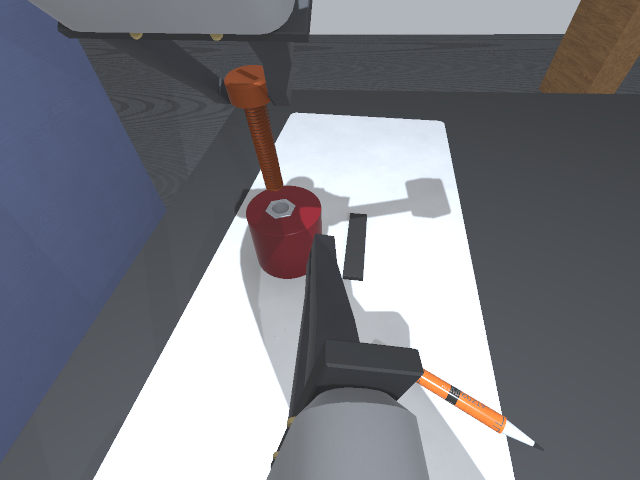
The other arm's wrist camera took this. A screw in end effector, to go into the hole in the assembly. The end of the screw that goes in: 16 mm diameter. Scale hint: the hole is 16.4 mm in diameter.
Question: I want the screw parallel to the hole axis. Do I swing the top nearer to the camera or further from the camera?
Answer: Further
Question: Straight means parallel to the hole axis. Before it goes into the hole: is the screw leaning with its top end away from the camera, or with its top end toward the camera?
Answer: toward
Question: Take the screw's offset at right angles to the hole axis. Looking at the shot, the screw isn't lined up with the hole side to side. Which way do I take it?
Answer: Right
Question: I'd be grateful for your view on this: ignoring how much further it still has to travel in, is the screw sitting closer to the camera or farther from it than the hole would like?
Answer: closer
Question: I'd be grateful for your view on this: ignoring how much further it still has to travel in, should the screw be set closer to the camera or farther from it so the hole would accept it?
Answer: farther
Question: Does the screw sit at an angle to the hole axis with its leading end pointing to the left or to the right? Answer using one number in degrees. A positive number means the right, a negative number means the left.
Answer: 3
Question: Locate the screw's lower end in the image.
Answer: [274, 185]
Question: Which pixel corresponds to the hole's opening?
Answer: [280, 207]
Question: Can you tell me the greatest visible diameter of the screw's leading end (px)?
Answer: 17
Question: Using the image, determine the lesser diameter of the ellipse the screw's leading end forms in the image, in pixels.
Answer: 11
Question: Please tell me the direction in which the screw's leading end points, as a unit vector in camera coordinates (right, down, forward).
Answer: [0.07, 0.61, 0.79]
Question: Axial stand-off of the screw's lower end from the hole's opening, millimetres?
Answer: 28 mm
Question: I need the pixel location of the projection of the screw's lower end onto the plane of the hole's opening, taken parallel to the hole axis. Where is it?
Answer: [278, 210]
